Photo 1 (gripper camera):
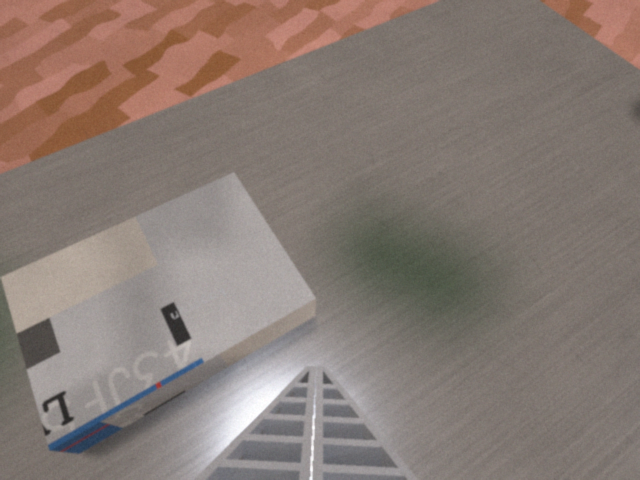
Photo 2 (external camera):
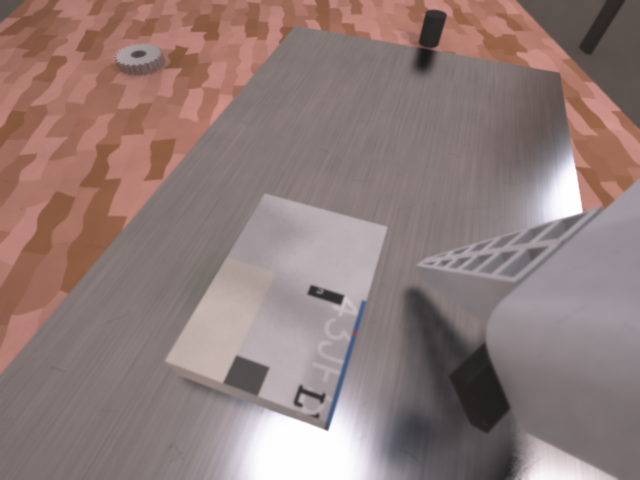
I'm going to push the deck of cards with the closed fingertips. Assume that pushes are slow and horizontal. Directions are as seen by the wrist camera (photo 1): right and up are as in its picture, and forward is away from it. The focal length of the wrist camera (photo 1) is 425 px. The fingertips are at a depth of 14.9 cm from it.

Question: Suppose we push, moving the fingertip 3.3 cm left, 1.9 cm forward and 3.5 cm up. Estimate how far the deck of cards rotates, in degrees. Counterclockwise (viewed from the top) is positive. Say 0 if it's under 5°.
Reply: 24

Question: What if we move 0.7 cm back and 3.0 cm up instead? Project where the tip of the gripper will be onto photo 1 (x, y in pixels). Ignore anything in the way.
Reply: (315, 293)

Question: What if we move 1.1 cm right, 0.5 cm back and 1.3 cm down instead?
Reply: (348, 418)

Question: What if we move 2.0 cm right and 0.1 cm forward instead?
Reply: (373, 375)

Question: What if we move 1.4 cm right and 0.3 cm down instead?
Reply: (357, 384)

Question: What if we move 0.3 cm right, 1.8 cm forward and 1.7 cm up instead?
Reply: (325, 318)
